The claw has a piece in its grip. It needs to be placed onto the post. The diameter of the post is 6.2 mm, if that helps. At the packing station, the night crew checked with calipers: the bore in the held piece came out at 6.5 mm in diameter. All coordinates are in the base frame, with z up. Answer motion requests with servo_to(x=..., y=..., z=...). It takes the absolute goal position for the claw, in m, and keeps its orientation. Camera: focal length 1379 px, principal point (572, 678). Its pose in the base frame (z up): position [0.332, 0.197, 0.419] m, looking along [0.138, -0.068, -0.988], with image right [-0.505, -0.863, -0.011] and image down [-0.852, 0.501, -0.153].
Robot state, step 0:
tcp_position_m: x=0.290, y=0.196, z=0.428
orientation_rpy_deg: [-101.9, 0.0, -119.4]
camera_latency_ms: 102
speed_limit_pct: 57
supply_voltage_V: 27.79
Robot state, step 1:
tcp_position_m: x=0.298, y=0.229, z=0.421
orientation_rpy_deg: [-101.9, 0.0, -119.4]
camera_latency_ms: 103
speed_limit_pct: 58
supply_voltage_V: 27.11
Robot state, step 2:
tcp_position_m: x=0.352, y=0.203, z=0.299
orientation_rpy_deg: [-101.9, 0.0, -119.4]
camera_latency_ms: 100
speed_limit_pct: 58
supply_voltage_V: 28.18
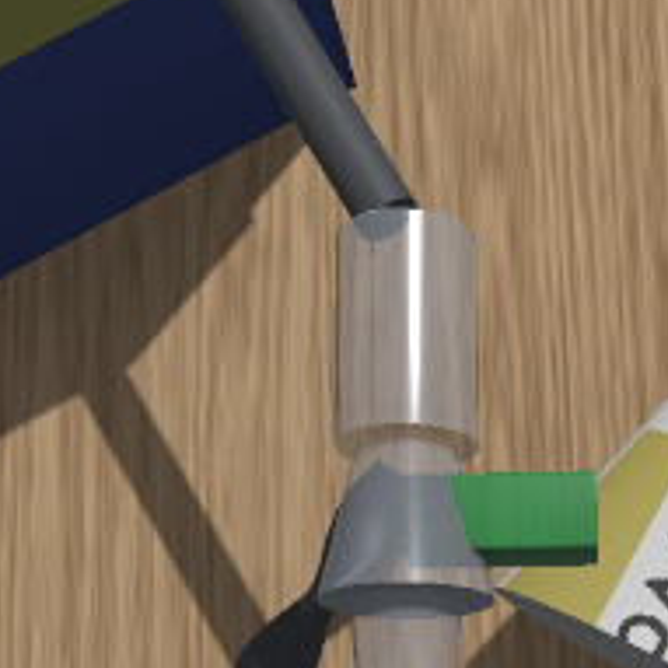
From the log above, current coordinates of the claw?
x=0.352, y=0.203, z=0.299
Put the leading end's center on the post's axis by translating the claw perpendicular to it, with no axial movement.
servo_to(x=0.352, y=0.203, z=0.293)
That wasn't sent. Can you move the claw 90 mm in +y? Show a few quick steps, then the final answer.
Now at x=0.352, y=0.203, z=0.299
Move by x=0.000, y=0.090, z=0.000
x: 0.352 + 0.000 = 0.352
y: 0.203 + 0.090 = 0.293
z: 0.299 + 0.000 = 0.299
Final answer: servo_to(x=0.352, y=0.293, z=0.299)
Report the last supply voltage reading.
28.18 V
